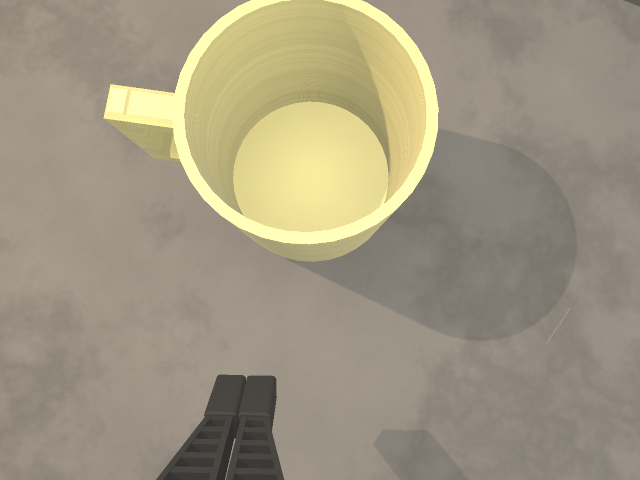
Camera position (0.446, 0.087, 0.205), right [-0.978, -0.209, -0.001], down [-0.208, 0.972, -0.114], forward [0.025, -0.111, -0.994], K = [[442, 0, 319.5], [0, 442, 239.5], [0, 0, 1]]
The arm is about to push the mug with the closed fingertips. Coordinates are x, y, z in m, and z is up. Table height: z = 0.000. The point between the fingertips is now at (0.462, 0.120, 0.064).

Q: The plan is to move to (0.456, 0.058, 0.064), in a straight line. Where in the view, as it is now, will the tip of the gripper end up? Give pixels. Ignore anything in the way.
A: (308, 198)

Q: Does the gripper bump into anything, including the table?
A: Yes.
